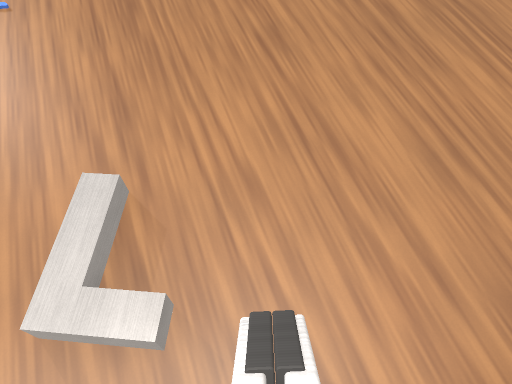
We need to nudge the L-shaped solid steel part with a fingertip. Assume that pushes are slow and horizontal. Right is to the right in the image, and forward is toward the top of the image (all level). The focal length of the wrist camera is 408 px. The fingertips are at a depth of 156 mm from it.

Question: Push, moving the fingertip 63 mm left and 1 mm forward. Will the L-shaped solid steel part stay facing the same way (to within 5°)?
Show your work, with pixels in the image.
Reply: The push goes from (273, 336) to (112, 334).
In the image, it goes mostly left.
The center of mass is at (94, 271). Projected to the push's height, it's at (91, 268).
The push's line passes below the center of mass.
Pushing left, below the center of mass, turns it clockwise.
Answer: No

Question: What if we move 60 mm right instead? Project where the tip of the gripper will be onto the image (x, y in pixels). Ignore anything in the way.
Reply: (431, 334)

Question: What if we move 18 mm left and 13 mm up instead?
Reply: (223, 328)
